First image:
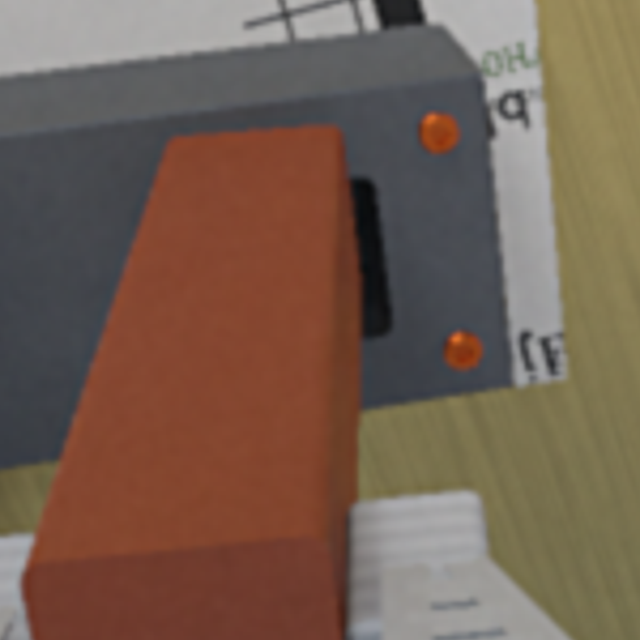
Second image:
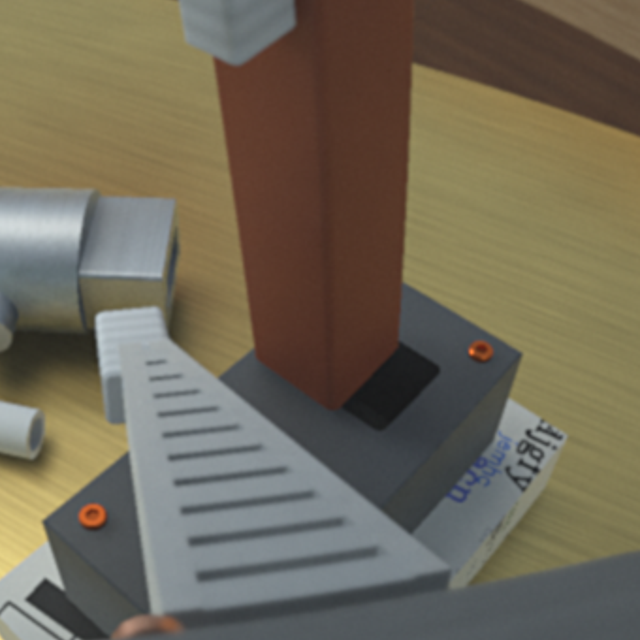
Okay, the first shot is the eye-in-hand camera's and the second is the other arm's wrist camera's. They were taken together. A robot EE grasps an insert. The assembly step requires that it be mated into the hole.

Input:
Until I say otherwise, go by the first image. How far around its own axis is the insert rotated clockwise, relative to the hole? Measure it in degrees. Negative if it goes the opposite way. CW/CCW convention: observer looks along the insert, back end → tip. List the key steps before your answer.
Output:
Across its tip, its midline runs from [177, 222] to [351, 207]
Matched to the hole, that would run from [177, 223] to [351, 206]
So it's rolled about 1° clockwise
So: 1
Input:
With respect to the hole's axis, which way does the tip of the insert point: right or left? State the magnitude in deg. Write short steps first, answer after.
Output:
Tip at [265, 215]
50 mm back along its center line: [235, 415]
If it were straight, that would be at [322, 402]
The difference has a component of 87.0 px left
At about 13.25 px/mm, that's 87.0 / 13.25 = 6.6 mm
Its back end leans asin(6.6 / 50) = 8° that way, so its tip points right
So: right, 8°
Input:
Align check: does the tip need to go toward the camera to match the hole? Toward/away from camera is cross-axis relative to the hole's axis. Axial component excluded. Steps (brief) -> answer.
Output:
The first image: tip at [265, 215], hole at [300, 268]
The second image: tip at [326, 349], hole at [370, 372]
Let g be the gap along the axis, d the offset away from the first image's camera, and s the offset to the right in the first image
s ≈ -1.8 mm
In the first image it looks -6.1 mm out along the axis: 0.33 g + 0.95 d + 0.01 s = -6.1
In the second image it looks 2.6 mm out along the axis: 0.65 g - 0.28 d + 0.71 s = 2.6
Solving: g = 2.8 mm, d = -7.4 mm
So: no
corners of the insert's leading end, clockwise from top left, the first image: [163, 137], [342, 123], [361, 288], [190, 303]
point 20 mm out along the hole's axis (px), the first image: [323, 335]
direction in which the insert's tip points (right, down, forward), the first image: [-0.13, -0.43, 0.89]
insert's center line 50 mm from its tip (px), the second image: [316, 109]
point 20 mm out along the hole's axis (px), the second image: [383, 284]
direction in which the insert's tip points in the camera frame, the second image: [0.14, 0.62, 0.77]
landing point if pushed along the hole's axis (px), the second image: [325, 360]
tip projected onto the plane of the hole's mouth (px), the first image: [262, 207]
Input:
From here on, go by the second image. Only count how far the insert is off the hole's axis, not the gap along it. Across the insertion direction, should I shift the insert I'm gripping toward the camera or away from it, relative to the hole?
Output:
I should shift it toward the camera.
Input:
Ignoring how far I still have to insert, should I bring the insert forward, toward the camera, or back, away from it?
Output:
I should bring it forward.
